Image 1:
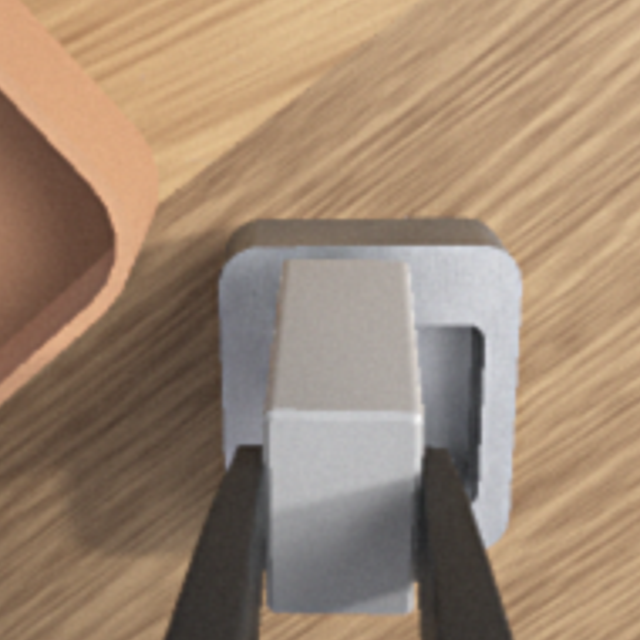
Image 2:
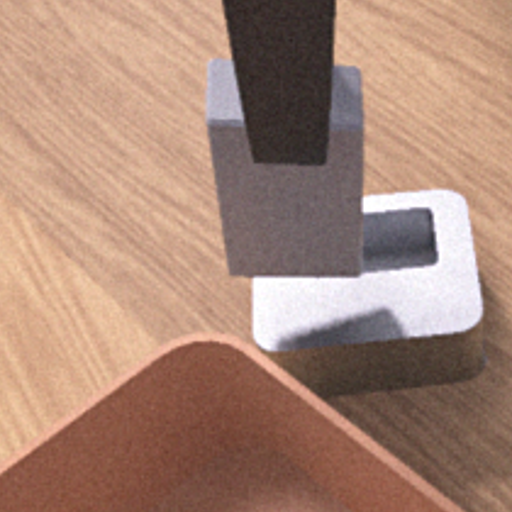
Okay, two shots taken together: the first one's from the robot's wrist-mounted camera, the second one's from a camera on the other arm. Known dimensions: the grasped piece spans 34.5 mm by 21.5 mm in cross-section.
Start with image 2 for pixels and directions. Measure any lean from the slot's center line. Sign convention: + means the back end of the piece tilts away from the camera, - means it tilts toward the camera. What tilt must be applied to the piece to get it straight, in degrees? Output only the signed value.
+4.0

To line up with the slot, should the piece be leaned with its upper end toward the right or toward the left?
Its upper end should be leaned toward the left.

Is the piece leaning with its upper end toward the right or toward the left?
Its upper end is leaning toward the right.

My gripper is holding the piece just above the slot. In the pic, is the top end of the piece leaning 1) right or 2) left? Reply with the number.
1

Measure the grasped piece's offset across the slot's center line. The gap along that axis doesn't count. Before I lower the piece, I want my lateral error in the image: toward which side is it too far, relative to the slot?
The left.

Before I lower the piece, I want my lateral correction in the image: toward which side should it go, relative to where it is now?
The right.

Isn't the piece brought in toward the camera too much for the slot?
Yes

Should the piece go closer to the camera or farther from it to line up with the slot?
Farther

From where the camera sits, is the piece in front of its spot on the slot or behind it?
in front
